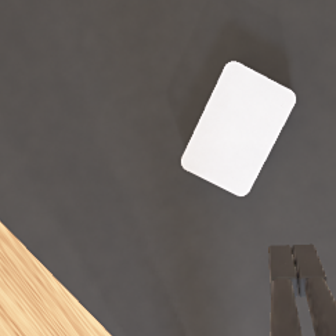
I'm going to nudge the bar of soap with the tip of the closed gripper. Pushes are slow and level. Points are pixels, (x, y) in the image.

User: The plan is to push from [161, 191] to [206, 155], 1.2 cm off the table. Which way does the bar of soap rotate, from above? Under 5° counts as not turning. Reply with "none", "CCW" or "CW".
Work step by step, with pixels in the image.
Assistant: In the image, it goes mostly right.
The center of mass is at [238, 130].
The push's line passes through the center of mass.
Pushing right, through the center of mass, slides it with almost no turn.
Answer: none
